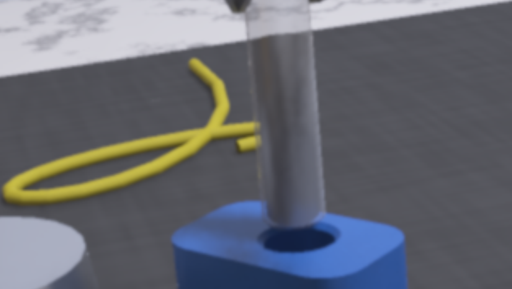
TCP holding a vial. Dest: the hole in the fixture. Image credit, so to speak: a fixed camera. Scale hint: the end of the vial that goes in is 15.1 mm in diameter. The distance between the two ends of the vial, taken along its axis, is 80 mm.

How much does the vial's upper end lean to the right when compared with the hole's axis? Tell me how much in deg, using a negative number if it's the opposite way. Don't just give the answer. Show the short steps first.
Tip at (294, 219)
50 mm back along its center line: (277, 16)
If it were straight, that would be at (276, 16)
The difference has a component of 1.7 px to the right
At about 4.34 px/mm, that's 1.7 / 4.34 = 0.4 mm
Its upper end leans asin(0.4 / 50) = 0° that way
Final answer: 0

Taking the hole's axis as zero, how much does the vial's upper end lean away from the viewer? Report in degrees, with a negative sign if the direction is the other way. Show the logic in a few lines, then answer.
If it were straight, the vial would be seen about 69° from end-on
It's seen about 69° from end-on
Its upper end leans 69 - 69 = 0°
Final answer: 0

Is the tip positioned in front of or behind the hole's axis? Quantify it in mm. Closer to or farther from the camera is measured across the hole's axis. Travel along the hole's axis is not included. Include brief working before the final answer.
Tip at (294, 219), hole at (298, 236)
Gap along the axis ≈ 2.8 mm
Pushed straight in, it lands at (295, 230)
Its miss has a component of 6.9 px away from the viewer
Scale that way ≈ 1.57 px/mm
Offset = 6.9 / 1.57 = 4.4 mm
Final answer: 4.4 mm behind

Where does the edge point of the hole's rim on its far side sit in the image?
(297, 223)

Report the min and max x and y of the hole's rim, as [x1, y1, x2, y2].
[262, 223, 335, 251]

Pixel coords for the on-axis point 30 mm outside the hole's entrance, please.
(288, 116)

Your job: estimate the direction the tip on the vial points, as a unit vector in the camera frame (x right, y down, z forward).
[0.08, 0.97, 0.25]

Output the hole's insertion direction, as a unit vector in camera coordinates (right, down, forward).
[0.09, 0.96, 0.25]

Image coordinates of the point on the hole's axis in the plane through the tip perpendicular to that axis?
(297, 225)
